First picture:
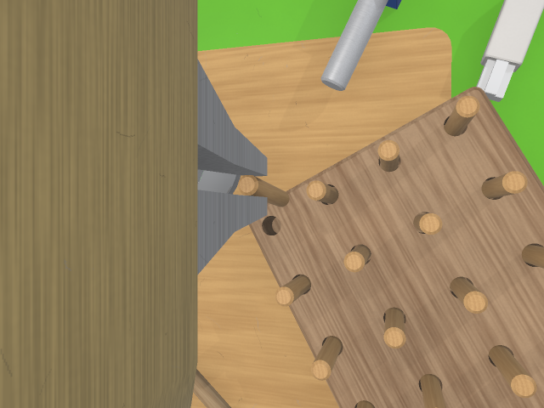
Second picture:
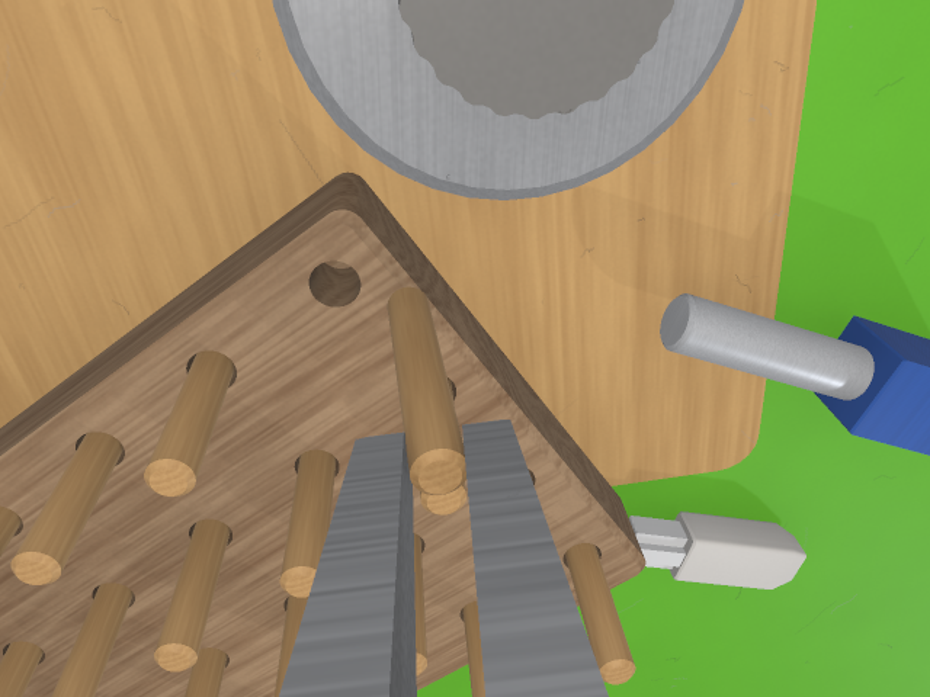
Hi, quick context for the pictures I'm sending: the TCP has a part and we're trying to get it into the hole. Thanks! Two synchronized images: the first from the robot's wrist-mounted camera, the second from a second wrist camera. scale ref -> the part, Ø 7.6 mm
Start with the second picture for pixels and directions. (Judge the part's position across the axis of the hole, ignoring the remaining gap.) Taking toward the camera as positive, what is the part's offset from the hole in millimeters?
-2.5 mm
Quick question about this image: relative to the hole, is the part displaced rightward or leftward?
It's displaced rightward.
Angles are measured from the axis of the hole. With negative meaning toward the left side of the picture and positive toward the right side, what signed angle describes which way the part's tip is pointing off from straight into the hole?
-3°
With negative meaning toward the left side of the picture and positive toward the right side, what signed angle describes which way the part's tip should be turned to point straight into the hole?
+3°
